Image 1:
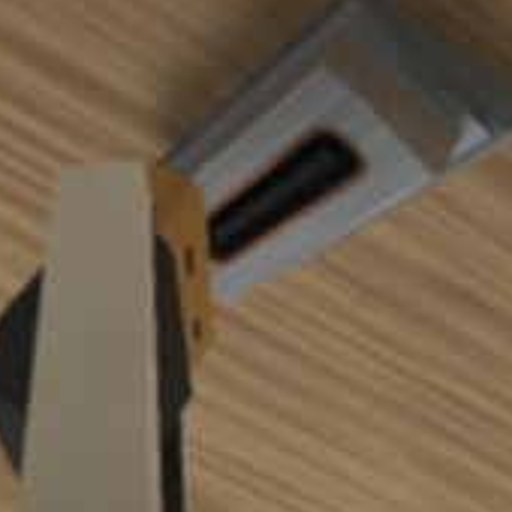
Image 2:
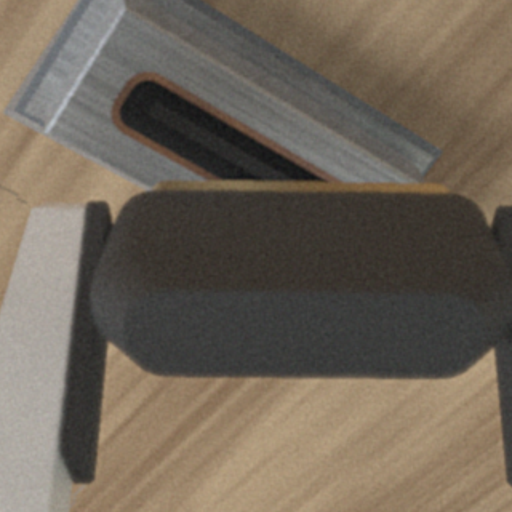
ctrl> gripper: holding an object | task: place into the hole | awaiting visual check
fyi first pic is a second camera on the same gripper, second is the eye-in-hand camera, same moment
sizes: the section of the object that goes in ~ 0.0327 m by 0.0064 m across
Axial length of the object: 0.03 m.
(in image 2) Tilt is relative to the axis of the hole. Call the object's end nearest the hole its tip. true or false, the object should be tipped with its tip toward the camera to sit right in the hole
true
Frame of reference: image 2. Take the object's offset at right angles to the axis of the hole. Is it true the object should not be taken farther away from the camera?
No
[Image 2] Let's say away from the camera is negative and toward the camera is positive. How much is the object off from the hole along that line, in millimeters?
+1 mm
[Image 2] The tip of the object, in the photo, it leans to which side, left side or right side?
right
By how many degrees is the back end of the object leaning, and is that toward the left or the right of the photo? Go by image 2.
6.1°, toward the left.
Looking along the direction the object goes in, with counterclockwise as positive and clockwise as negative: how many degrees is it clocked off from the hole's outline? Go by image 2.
33.7°
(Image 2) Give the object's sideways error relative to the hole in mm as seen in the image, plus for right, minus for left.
+5 mm
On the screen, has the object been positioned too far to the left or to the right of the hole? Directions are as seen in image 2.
It has been positioned too far to the right.
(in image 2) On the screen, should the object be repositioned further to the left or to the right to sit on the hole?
It should be repositioned further to the left.
